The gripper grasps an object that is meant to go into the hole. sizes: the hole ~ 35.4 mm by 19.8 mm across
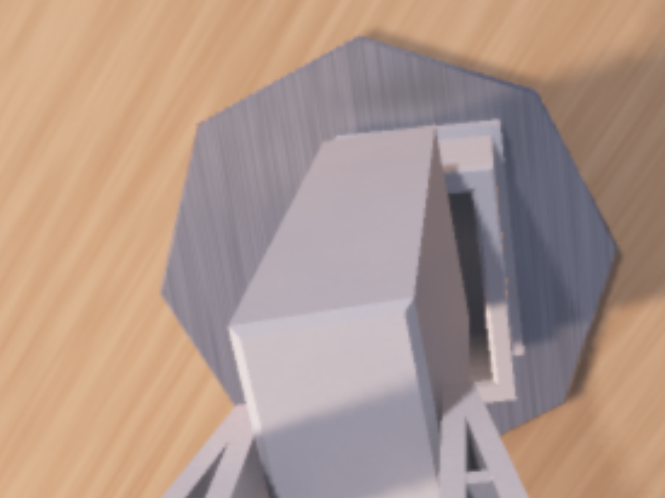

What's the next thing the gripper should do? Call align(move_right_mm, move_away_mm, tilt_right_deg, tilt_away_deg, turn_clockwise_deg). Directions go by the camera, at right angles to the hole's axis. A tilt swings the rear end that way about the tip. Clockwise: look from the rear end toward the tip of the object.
align(6.7, 11.2, 0, 0, 3)

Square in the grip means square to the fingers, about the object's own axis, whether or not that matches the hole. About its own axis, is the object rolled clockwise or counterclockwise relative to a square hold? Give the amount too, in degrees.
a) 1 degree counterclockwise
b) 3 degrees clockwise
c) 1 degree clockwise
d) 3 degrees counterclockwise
d
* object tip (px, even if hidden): (398, 229)
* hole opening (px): (428, 295)
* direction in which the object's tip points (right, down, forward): [-0.06, -0.34, 0.94]
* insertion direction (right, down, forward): [-0.06, -0.34, 0.94]
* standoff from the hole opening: 0.4 mm
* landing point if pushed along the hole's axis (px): (398, 229)
